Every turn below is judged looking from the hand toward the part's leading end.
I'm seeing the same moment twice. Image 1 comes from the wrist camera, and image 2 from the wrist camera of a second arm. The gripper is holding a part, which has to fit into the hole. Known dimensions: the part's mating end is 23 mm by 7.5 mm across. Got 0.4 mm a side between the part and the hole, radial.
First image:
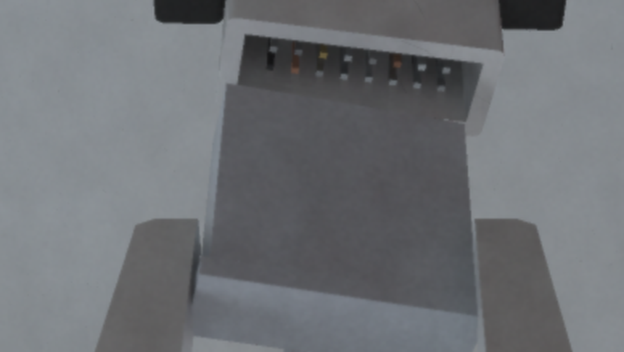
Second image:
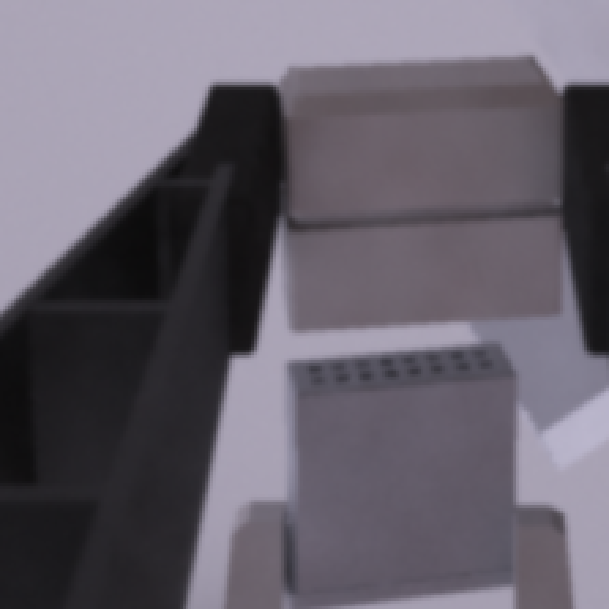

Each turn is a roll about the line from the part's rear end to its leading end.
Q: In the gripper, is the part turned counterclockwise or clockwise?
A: Clockwise
